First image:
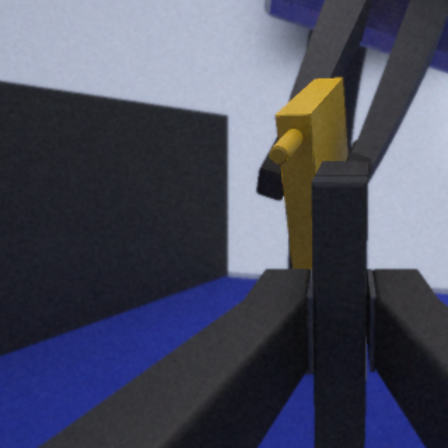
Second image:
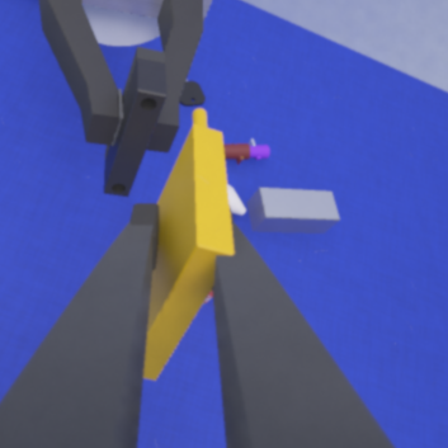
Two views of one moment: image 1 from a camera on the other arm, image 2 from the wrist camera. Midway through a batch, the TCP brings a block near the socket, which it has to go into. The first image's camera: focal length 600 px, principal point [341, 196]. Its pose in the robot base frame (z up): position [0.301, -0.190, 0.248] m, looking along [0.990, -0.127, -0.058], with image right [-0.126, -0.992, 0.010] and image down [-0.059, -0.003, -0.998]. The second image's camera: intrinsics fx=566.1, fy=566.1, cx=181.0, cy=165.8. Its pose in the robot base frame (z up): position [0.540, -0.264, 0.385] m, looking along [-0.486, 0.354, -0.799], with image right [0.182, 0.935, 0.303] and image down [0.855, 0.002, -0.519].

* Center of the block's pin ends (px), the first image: [287, 245]
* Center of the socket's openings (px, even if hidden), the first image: [345, 280]
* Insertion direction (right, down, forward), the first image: [-0.05, 0.22, -0.97]
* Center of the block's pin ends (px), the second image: [176, 164]
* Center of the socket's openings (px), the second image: [132, 149]
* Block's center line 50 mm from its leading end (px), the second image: [174, 274]
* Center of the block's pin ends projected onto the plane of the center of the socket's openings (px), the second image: [174, 146]
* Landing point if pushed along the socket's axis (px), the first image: [282, 257]
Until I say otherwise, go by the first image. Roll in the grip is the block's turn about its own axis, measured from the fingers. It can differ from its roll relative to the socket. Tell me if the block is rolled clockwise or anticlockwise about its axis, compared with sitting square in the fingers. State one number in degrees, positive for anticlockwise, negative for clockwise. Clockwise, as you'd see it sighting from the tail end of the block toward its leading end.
-20
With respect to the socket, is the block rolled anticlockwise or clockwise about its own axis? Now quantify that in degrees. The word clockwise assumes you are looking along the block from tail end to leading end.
Clockwise, 3 degrees
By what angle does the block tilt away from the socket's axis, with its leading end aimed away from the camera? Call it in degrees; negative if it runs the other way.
10
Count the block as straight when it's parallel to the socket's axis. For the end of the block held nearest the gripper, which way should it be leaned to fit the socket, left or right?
left
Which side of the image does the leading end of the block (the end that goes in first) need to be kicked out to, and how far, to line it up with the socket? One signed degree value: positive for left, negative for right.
-4°
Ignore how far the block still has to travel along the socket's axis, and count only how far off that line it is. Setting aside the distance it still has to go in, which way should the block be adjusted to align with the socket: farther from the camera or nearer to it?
Farther
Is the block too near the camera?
Yes
